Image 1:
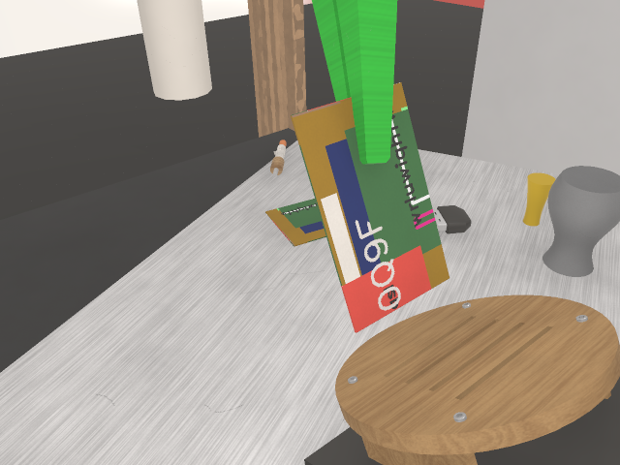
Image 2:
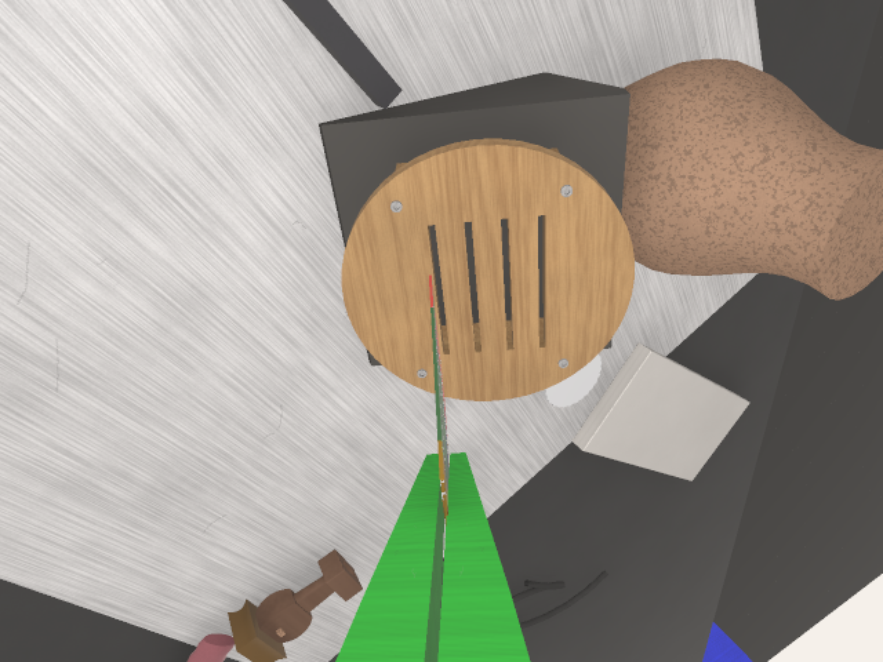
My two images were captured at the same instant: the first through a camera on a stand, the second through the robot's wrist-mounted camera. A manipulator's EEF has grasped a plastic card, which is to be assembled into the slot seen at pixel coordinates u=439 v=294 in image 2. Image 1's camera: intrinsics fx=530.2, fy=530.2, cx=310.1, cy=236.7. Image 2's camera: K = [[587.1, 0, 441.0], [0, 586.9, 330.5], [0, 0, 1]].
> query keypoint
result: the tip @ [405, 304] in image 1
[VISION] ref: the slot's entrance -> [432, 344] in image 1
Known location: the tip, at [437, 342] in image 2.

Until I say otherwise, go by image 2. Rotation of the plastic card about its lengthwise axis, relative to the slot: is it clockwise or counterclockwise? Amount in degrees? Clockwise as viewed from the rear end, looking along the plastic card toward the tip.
1.0° clockwise
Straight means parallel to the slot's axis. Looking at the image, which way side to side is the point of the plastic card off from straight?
Left
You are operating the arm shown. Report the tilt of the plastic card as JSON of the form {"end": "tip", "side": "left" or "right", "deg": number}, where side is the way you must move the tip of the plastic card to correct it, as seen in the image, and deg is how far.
{"end": "tip", "side": "right", "deg": 3.2}
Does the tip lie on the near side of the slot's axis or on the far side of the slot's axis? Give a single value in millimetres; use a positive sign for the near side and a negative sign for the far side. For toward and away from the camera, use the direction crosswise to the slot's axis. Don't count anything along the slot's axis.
-7
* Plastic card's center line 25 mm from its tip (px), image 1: [389, 247]
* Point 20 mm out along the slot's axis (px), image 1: [419, 301]
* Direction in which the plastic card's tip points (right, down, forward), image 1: [0.28, 0.93, 0.22]
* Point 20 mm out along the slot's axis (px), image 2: [438, 324]
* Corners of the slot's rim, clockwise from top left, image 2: [427, 225], [435, 224], [450, 354], [443, 354]
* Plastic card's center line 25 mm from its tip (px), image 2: [440, 388]
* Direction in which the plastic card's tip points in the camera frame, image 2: [-0.04, -0.56, 0.83]
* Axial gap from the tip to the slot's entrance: 22 mm
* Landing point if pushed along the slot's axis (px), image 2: [438, 309]
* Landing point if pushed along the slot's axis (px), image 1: [419, 351]
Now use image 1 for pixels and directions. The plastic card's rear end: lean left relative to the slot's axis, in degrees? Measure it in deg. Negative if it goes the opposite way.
-1.9
